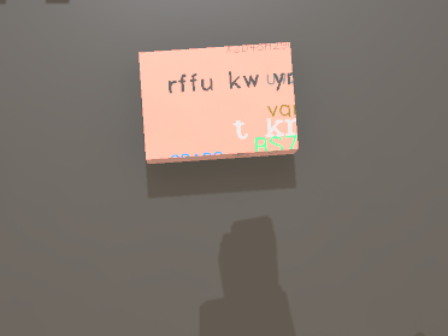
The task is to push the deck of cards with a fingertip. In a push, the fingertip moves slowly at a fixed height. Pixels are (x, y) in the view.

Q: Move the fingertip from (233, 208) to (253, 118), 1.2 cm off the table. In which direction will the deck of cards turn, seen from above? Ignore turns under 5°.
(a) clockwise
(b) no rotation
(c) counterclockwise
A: c
